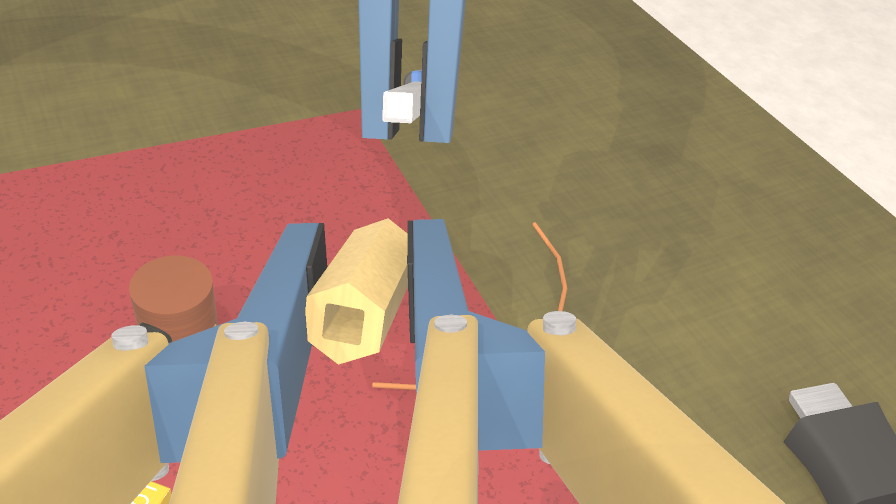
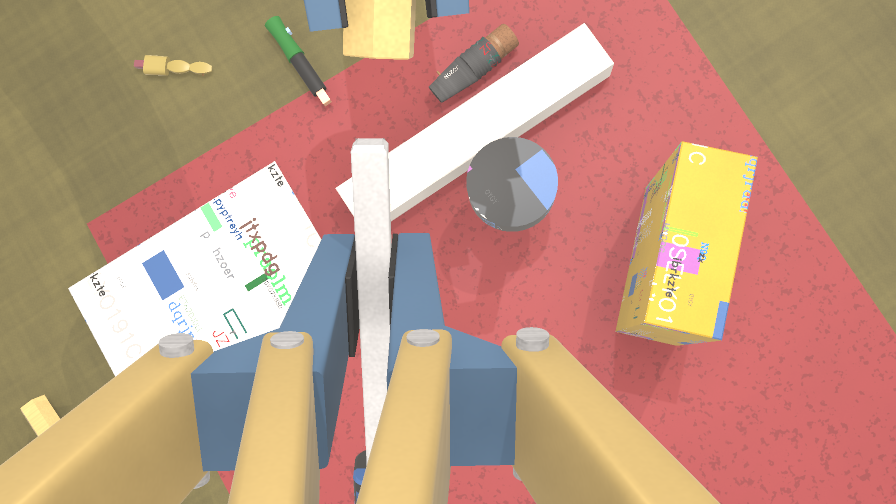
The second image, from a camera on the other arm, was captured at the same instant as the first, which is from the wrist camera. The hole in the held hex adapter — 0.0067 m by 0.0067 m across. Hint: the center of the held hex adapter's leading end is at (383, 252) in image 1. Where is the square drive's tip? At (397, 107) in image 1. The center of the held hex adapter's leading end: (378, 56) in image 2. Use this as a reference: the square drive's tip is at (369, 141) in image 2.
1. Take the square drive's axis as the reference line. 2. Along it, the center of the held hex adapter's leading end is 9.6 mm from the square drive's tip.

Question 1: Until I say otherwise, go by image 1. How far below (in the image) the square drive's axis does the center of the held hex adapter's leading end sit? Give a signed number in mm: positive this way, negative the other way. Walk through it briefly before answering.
Leading end at (383, 252), square drive at (397, 107)
Gap along the axis ≈ 9.6 mm
Pushed straight on, it lands at (389, 242)
Its miss has a component of 134.7 px toward the bottom of the picture
Scale that way ≈ 4.62 px/mm
Offset = 134.7 / 4.62 = 29.2 mm
Final answer: 29.2

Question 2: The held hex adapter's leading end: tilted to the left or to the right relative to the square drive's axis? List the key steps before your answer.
Leading end at (383, 252)
30 mm back along its center line: (350, 311)
If it were straight, that would be at (362, 292)
The difference has a component of 12.0 px to the left
At about 5.71 px/mm, that's 12.0 / 5.71 = 2.1 mm
Its rear end leans asin(2.1 / 30) = 4° that way, so its leading end points to the right
Final answer: right

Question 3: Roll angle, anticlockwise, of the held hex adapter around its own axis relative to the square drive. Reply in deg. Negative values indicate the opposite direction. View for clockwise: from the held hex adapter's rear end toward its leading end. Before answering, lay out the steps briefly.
Across its leading end, its midline runs from (352, 246) to (415, 258)
Matched to the square drive, that would run from (352, 250) to (415, 255)
So it's rolled about 6° clockwise
Final answer: -6

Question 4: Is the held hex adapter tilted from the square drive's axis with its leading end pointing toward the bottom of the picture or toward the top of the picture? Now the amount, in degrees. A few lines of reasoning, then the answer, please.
Leading end at (383, 252)
30 mm back along its center line: (350, 311)
If it were straight, that would be at (362, 292)
The difference has a component of 19.4 px toward the bottom of the picture
At about 5.52 px/mm, that's 19.4 / 5.52 = 3.5 mm
Its rear end leans asin(3.5 / 30) = 7° that way, so its leading end points toward the top of the picture
Final answer: 7 deg up

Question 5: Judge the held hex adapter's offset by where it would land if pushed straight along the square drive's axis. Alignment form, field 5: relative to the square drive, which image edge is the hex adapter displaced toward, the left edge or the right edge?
Left edge

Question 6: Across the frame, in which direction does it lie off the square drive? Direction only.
left
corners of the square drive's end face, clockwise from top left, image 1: (385, 94), (410, 95), (409, 121), (384, 119)
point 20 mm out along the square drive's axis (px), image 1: (385, 114)
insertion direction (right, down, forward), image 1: [0.05, -0.23, 0.97]
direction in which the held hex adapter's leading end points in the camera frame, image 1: [0.12, -0.34, 0.93]
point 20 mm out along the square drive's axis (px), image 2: (364, 26)
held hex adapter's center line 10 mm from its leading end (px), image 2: (380, 5)
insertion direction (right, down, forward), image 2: [0.00, 0.92, 0.40]
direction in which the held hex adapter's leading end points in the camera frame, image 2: [-0.06, 0.96, 0.28]
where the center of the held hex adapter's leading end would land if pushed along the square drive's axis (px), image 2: (380, 103)

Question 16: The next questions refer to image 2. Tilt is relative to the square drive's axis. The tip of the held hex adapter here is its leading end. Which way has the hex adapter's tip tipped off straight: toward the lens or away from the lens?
Toward the lens, by 7°.

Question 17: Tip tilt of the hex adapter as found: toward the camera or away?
As found, the tip is tilted 7° toward the camera.
